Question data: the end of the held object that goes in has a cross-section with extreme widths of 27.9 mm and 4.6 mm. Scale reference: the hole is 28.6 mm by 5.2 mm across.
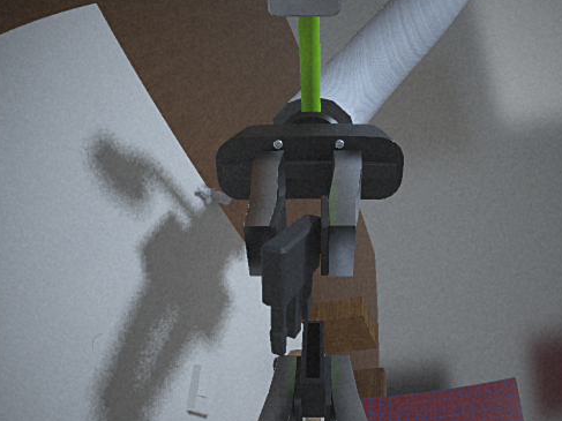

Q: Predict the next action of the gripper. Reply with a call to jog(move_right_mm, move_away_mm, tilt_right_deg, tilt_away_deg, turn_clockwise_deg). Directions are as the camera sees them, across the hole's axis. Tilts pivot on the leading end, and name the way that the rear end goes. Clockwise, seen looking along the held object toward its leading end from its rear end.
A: jog(7.5, -1.6, -4, -5, -21)
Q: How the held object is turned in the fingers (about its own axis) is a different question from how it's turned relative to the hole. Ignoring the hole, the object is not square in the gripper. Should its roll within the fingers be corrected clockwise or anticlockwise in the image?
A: Anticlockwise
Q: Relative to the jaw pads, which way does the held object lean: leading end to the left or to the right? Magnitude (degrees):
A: 4° left
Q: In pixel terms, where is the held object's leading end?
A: (292, 333)
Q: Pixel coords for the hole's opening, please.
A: (313, 348)
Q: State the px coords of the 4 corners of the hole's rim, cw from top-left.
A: (307, 322), (319, 322), (319, 378), (304, 378)
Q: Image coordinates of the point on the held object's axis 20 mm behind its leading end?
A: (293, 287)
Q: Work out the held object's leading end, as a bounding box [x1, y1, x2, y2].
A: [271, 314, 310, 356]
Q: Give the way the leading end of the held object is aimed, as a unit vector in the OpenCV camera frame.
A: [-0.07, 0.88, 0.47]
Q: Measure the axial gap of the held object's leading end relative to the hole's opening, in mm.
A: 7
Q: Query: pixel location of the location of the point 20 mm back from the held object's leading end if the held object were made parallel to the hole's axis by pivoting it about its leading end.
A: (288, 290)
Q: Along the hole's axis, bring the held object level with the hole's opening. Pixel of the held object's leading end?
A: (293, 346)
